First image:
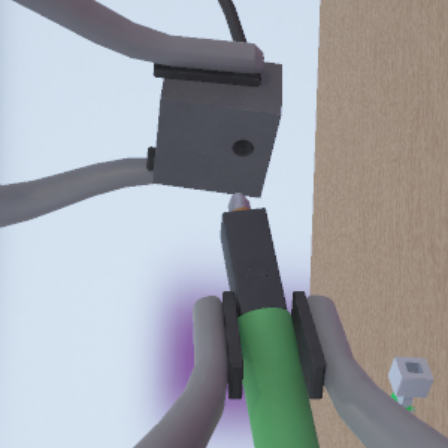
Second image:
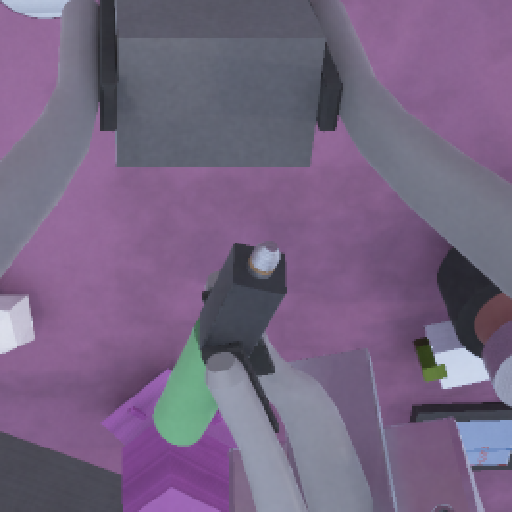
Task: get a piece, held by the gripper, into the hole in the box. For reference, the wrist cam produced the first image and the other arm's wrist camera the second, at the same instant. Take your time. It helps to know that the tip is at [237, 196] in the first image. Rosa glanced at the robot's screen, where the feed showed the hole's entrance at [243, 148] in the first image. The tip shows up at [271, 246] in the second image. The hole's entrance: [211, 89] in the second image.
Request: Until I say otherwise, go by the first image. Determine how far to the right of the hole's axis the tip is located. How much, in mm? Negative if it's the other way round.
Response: -0.5
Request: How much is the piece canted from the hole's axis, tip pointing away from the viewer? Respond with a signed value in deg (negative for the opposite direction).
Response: -13
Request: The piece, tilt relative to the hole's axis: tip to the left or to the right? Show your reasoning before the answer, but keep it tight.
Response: Tip at [237, 196]
30 mm back along its center line: [269, 359]
If it were straight, that would be at [227, 338]
The difference has a component of 43.9 px to the right
At about 6.74 px/mm, that's 43.9 / 6.74 = 6.5 mm
Its tail end leans asin(6.5 / 30) = 13° that way, so its tip points to the left
Answer: Left
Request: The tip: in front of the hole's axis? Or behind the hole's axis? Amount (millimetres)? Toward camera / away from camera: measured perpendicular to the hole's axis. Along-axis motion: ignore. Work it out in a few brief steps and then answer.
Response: The first image: tip at [237, 196], hole at [243, 148]
The second image: tip at [271, 246], hole at [211, 89]
Let g be the gap along the axis, d the offset away from the first image's camera, and s the offset to the right in the first image
s ≈ -0.5 mm
In the first image it looks 7.9 mm out along the axis: 0.63 g + 0.78 d = 7.9
In the second image it looks 21.1 mm out along the axis: 0.86 g + 0.01 d - 0.51 s = 21.1
Solving: g = 24.3 mm, d = -9.5 mm
Answer: 9.5 mm in front
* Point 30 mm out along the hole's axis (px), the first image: [236, 259]
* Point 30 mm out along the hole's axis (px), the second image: [200, 270]
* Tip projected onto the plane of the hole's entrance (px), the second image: [287, 95]
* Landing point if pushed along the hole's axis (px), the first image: [243, 107]
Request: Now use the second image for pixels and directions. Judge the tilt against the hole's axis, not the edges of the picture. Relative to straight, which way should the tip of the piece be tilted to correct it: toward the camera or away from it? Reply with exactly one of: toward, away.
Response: away
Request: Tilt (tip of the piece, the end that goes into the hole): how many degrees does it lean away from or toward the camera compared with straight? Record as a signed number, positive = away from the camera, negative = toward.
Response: -12°
